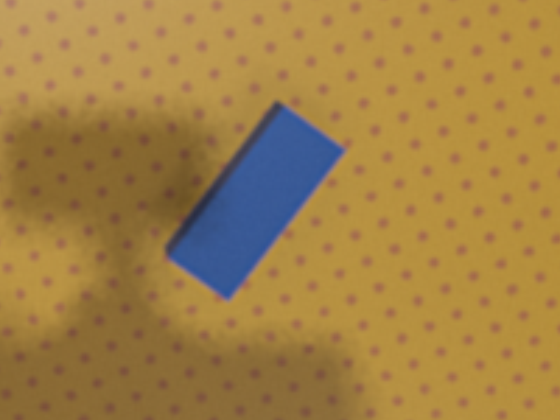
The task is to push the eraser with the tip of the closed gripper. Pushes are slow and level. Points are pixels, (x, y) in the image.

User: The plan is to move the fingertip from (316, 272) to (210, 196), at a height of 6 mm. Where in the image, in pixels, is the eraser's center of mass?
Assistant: (252, 200)

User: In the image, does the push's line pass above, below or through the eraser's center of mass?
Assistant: Below it

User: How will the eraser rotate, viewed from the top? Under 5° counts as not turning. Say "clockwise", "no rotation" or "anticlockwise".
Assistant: clockwise
